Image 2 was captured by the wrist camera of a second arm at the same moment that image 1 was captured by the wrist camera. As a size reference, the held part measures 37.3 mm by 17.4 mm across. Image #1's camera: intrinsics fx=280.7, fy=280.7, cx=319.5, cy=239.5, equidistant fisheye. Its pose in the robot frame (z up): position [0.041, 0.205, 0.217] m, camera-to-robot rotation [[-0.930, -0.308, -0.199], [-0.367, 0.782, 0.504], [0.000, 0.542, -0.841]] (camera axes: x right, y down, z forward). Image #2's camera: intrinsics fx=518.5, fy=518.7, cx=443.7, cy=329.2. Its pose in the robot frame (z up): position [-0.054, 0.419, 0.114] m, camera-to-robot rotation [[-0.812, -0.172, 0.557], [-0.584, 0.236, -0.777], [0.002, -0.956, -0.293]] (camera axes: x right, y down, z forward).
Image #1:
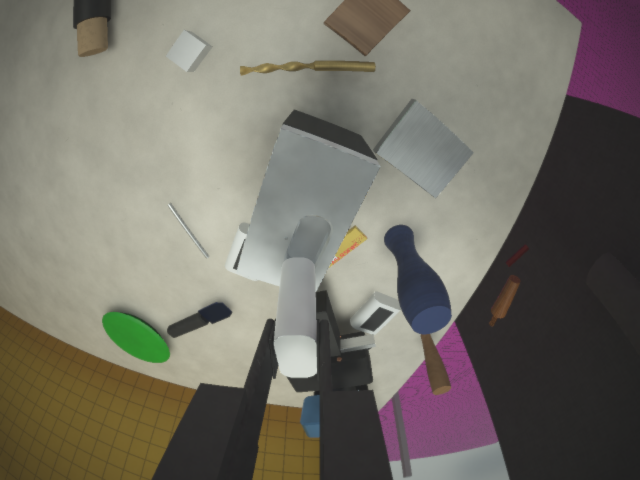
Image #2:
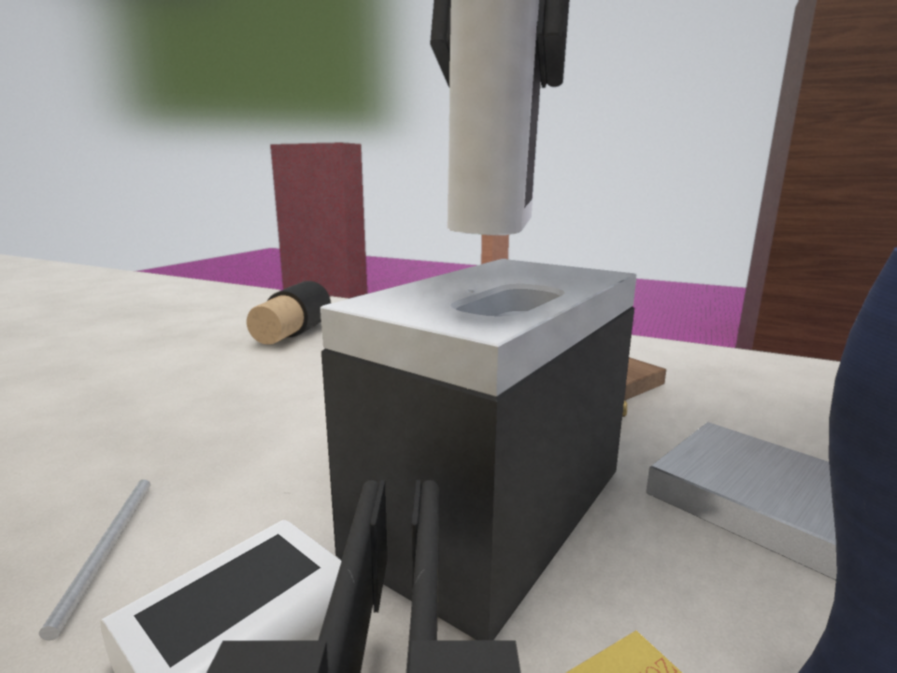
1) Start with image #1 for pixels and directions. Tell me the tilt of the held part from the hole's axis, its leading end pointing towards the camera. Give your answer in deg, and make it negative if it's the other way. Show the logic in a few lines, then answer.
If it were straight, the held part would be seen about 42° from end-on
It's seen about 45° from end-on
Its back end leans 45 - 42 = 3° away from the camera, so its leading end points towards the camera
So: 3

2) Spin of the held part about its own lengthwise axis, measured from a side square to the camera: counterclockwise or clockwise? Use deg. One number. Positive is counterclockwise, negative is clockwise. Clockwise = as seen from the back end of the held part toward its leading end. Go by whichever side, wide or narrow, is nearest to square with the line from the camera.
4

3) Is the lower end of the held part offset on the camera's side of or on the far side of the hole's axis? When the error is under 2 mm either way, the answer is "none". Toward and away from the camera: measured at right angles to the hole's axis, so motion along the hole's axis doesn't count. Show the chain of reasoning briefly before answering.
Image #1: leading end at (299,283), hole at (307,245)
Image #2: leading end at (492,222), hole at (510,298)
Let g be the gap along the axis, d the offset away from image #1's camera, and s the offset to the right in image #1
s ≈ -3.1 mm
In image #1 it looks 21.1 mm out along the axis: 0.56 g + 0.83 d + 0.01 s = 21.1
In image #2 it looks 18.9 mm out along the axis: 0.97 g - 0.23 d - 0.05 s = 18.9
Solving: g = 21.9 mm, d = 10.7 mm
So: far side

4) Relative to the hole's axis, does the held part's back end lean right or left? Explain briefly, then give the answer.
Leading end at (299,283)
30 mm back along its center line: (297,327)
If it were straight, that would be at (295,325)
The difference has a component of 2.0 px right
At about 2.14 px/mm, that's 2.0 / 2.14 = 0.9 mm
Its back end leans asin(0.9 / 30) = 2° that way, so its leading end points left
So: right

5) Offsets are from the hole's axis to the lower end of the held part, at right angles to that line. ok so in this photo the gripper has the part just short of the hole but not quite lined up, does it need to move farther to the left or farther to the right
farther to the right

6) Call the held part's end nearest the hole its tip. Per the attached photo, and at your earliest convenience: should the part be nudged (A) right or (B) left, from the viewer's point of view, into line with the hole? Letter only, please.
A

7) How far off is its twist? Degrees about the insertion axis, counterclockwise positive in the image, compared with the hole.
+22

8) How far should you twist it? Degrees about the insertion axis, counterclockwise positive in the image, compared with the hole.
-22
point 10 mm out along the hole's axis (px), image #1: (307,255)
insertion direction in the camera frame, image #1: [0.00, -0.54, 0.84]
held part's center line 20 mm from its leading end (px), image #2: (496,137)
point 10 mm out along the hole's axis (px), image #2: (512,262)
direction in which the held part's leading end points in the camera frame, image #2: [-0.02, 0.94, 0.35]
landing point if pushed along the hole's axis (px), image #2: (490,306)
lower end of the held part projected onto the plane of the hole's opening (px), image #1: (301,259)

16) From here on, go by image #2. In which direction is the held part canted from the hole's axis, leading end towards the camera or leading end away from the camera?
away

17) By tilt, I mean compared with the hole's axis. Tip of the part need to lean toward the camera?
Yes
